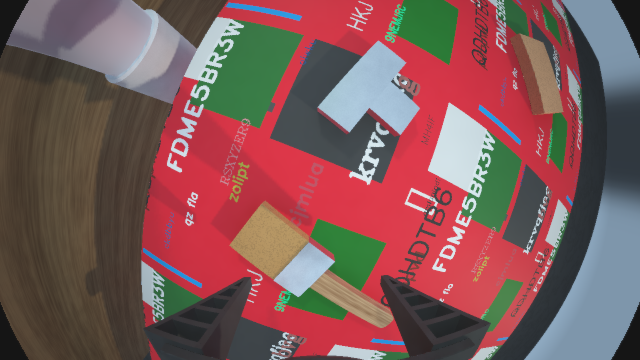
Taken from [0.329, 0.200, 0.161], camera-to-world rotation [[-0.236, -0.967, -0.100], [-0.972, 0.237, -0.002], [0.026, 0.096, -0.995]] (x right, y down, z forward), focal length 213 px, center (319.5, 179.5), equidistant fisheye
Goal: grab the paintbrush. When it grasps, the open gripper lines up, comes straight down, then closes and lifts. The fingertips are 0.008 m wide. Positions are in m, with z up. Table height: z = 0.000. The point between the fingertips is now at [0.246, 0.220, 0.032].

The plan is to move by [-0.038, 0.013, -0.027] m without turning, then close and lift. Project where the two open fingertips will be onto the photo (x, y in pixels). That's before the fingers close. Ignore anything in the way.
[261, 300] and [363, 300]

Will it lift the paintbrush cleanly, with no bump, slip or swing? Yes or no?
No

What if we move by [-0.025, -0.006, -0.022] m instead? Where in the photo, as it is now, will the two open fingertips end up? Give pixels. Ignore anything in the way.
[274, 291] and [383, 287]

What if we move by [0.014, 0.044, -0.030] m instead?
[211, 255] and [316, 260]
